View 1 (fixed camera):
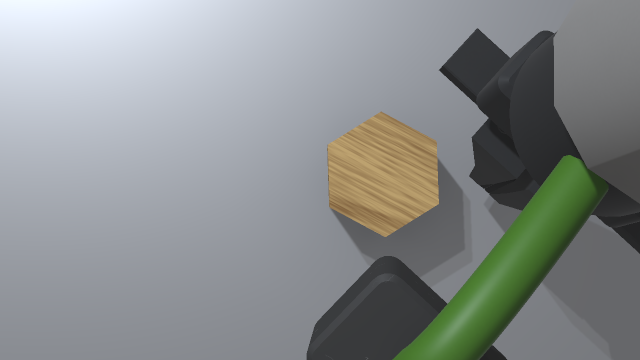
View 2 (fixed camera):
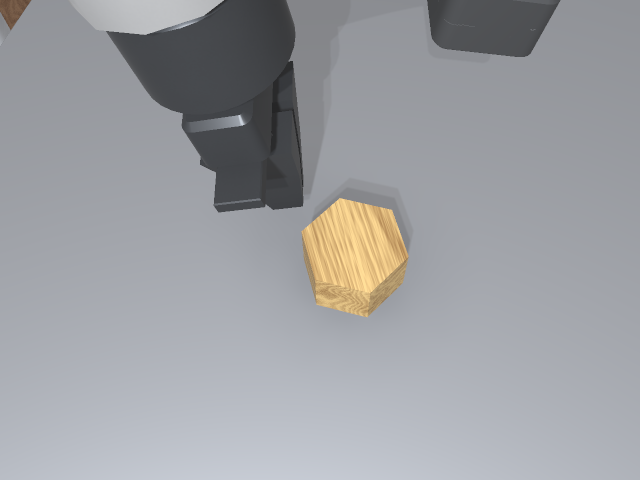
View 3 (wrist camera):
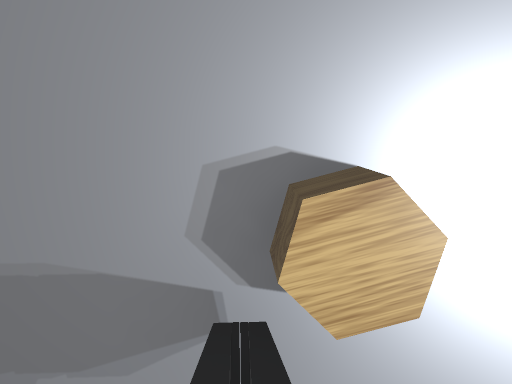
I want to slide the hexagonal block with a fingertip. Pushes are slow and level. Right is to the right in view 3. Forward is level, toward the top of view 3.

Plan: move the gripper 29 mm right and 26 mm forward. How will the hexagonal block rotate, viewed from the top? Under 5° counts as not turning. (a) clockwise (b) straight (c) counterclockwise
b

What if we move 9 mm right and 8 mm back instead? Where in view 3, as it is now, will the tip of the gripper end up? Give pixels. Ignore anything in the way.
[268, 360]
